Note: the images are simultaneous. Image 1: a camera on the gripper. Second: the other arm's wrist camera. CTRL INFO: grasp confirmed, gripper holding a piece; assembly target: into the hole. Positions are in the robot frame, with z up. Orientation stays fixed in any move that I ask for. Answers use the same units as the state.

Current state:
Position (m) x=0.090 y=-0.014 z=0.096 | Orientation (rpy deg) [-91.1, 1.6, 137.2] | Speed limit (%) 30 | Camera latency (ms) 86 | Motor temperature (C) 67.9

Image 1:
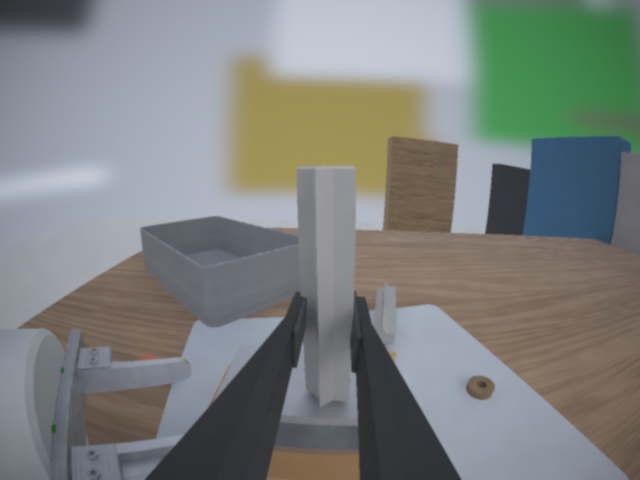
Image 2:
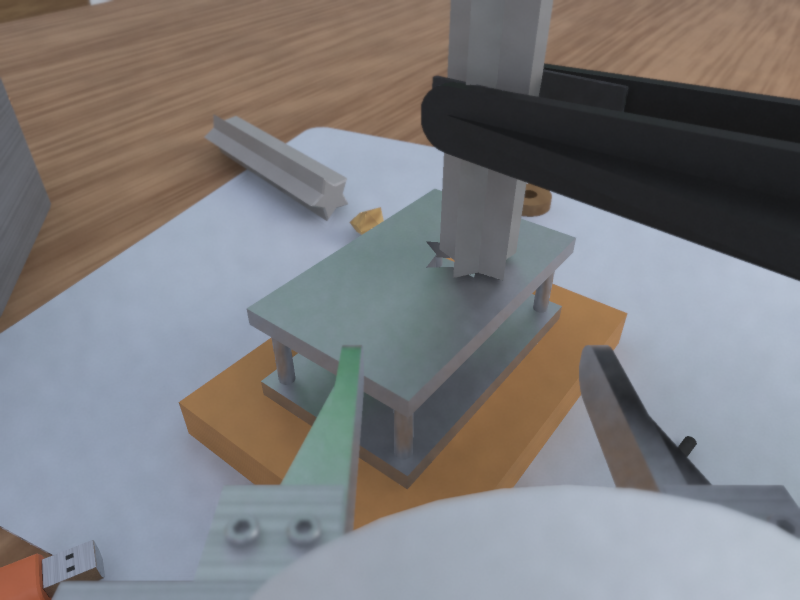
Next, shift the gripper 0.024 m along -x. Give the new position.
x=0.066 y=-0.014 z=0.096
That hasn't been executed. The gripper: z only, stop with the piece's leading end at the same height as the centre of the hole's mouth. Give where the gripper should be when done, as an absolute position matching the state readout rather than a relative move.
x=0.090 y=-0.014 z=0.095
